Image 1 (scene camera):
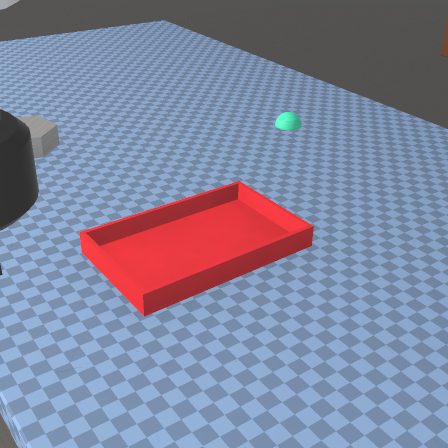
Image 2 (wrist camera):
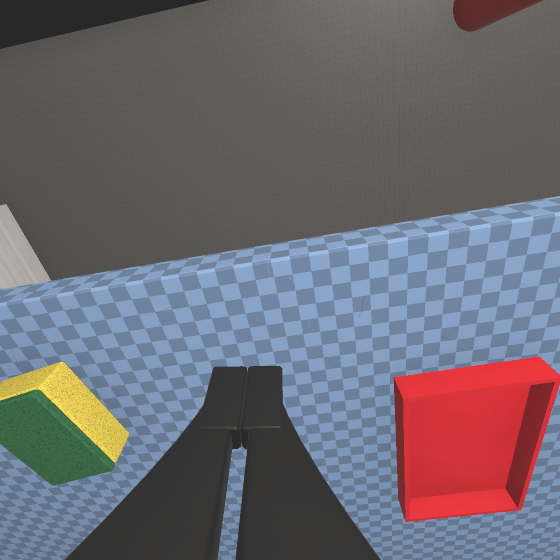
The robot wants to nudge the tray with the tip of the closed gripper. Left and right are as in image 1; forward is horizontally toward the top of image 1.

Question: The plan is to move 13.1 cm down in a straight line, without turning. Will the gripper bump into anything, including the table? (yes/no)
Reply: yes
